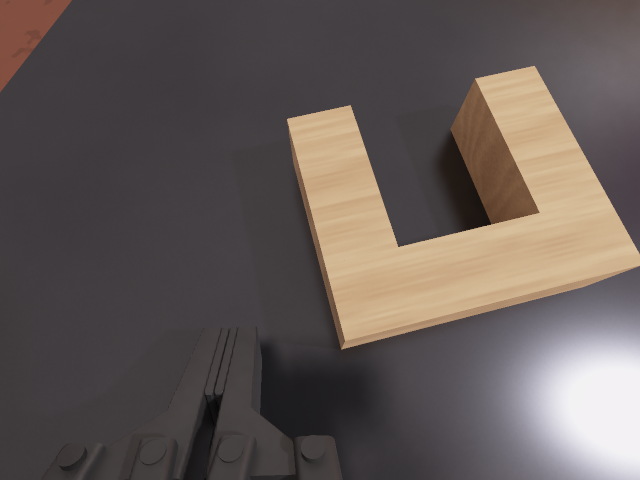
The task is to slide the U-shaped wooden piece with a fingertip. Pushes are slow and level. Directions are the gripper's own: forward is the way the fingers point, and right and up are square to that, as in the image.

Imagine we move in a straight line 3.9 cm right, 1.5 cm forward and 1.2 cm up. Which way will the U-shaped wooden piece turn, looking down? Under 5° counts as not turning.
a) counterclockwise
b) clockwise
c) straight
c

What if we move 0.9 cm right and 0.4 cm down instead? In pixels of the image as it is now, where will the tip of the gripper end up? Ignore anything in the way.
(269, 353)

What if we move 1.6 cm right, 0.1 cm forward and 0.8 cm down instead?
(295, 358)

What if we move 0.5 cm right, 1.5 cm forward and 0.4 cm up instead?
(257, 297)
